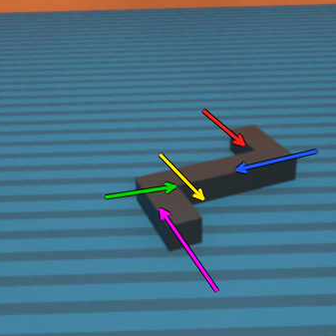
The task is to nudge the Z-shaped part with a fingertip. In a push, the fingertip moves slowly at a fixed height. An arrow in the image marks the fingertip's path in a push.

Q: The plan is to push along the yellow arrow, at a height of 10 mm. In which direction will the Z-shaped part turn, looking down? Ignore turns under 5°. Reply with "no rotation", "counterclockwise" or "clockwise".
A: counterclockwise
